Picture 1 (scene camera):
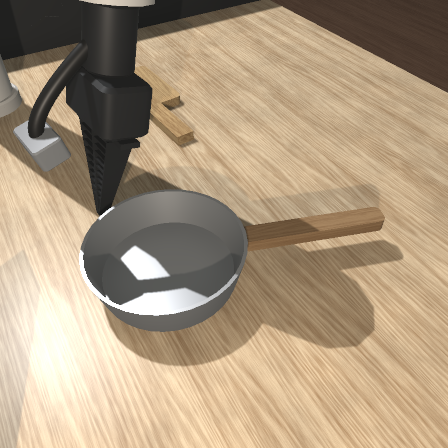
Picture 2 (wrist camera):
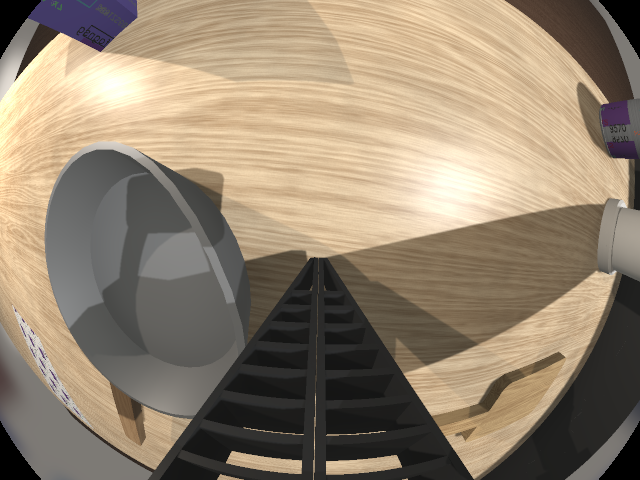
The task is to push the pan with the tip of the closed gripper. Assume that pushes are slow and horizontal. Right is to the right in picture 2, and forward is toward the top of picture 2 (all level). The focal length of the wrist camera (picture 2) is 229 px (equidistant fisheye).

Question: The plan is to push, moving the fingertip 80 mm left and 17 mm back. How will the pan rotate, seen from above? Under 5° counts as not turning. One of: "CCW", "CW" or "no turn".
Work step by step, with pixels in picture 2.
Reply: The push goes from [318, 268] to [171, 294].
In picture 2, it goes mostly left.
The center of mass is at [136, 302].
The push's line passes through the center of mass.
Pushing left, through the center of mass, slides it with almost no turn.
Answer: no turn
